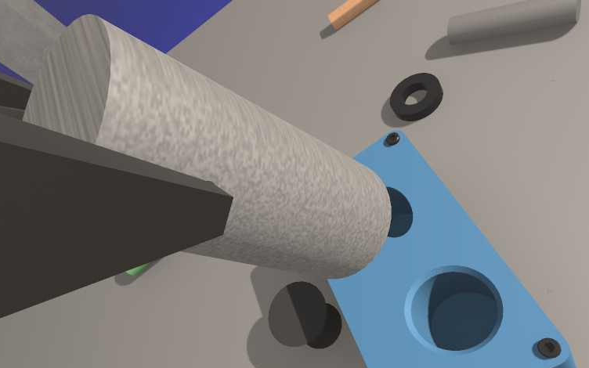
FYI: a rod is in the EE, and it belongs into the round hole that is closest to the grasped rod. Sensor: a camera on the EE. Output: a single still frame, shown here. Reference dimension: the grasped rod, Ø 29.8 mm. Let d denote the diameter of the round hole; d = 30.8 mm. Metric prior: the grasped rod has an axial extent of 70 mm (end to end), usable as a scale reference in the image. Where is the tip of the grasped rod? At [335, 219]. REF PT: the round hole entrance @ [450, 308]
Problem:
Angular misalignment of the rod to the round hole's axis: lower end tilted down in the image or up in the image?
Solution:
up

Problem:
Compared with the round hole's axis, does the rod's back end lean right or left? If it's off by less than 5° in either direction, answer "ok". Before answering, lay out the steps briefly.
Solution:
Lower end at [335, 219]
50 mm back along its center line: [173, 161]
If it were straight, that would be at [204, 100]
The difference has a component of 37.2 px left
At about 4.94 px/mm, that's 37.2 / 4.94 = 7.5 mm
Its back end leans asin(7.5 / 50) = 9° that way, so its lower end points right
Final answer: left

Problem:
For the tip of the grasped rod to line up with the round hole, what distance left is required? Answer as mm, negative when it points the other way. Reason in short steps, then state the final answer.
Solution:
Lower end at [335, 219], round hole at [450, 308]
Gap along the axis ≈ 85.7 mm
Pushed straight in, it lands at [433, 308]
Its miss has a component of 17.1 px left
Scale that way ≈ 2.76 px/mm
Offset = 17.1 / 2.76 = 6.2 mm
Final answer: -6.2
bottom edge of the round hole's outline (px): [460, 349]
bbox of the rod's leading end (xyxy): [288, 162, 391, 279]
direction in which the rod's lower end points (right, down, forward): [0.70, 0.17, 0.69]
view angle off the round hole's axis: 20°
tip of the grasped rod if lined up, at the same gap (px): [359, 216]
